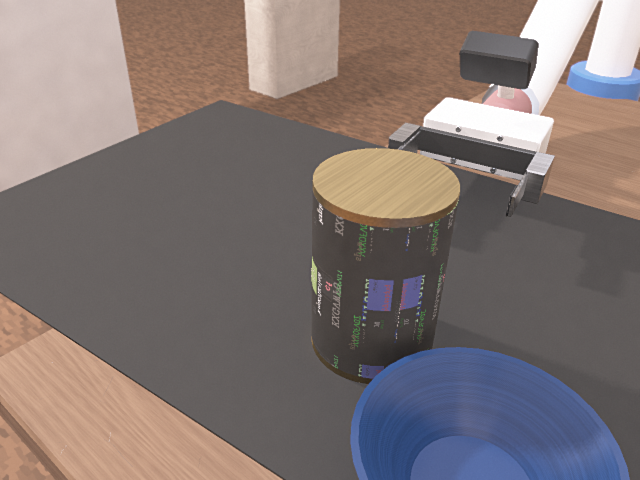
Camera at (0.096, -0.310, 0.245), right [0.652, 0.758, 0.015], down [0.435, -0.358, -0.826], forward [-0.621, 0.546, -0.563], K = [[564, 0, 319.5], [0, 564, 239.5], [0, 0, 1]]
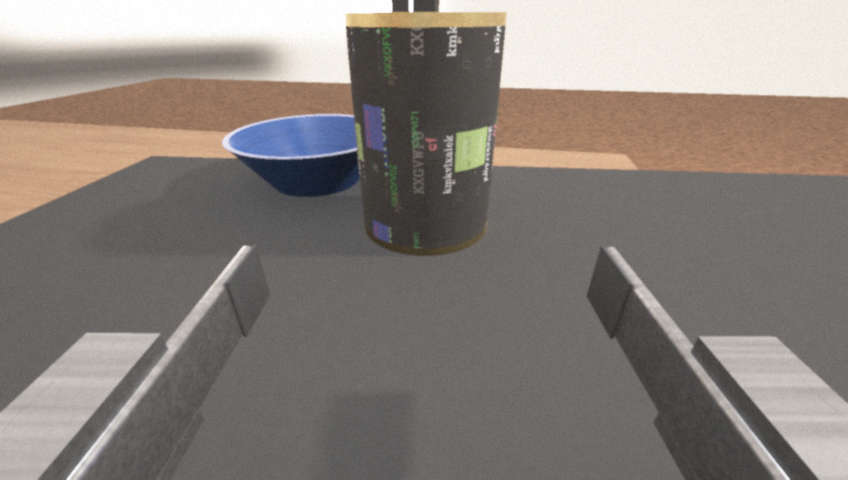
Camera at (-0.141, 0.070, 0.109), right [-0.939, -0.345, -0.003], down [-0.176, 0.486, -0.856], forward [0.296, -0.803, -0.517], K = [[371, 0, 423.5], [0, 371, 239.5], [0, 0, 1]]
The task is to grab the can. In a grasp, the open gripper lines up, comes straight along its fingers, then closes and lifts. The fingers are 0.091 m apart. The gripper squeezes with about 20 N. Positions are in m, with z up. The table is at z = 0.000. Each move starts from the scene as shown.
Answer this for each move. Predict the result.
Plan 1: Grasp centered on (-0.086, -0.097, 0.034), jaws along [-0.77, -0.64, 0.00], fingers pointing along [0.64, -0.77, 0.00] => It slips out as the fingers close.
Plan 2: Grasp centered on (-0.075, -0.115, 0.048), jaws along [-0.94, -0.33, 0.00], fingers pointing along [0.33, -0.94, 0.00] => It's held firmly, and lifts cleanly.
